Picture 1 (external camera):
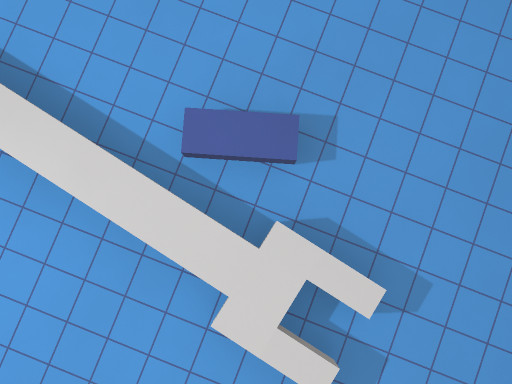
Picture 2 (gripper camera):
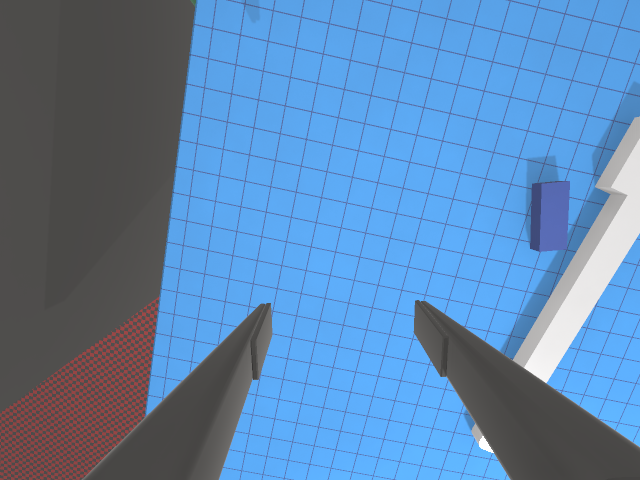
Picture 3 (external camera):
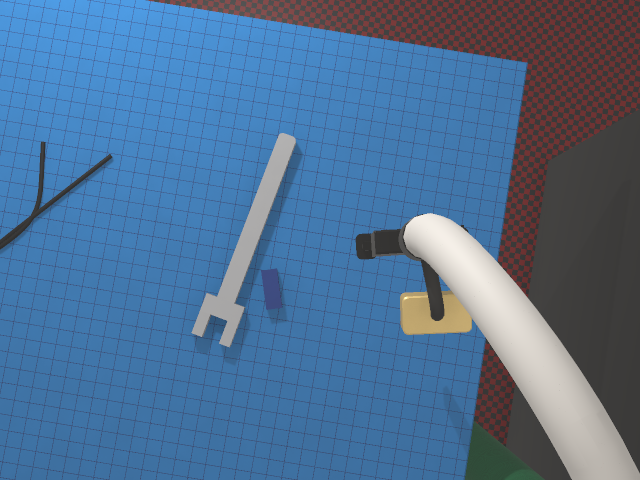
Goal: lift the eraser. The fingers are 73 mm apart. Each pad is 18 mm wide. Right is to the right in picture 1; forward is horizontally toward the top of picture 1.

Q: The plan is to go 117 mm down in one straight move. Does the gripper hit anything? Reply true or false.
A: true
